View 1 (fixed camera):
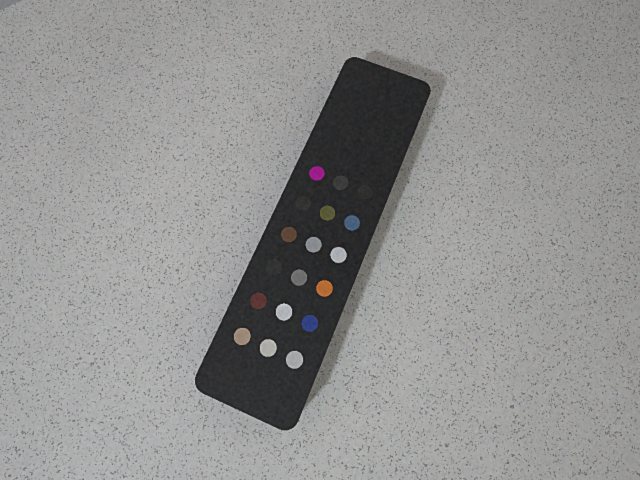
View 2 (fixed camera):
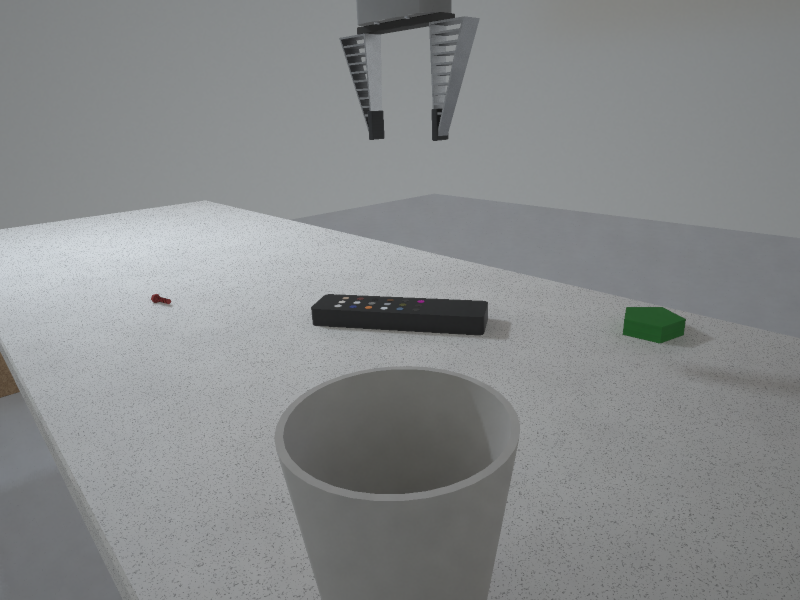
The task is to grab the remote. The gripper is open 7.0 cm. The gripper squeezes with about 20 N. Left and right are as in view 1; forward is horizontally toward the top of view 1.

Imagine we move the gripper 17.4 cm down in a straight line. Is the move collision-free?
No
